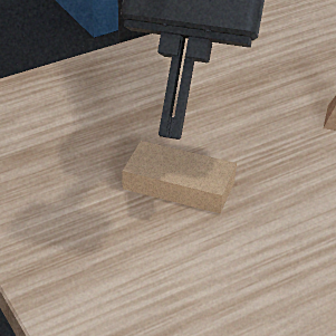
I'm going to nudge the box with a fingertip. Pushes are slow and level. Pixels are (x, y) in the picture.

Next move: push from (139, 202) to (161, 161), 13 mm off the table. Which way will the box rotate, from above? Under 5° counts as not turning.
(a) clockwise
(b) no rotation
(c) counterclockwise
a
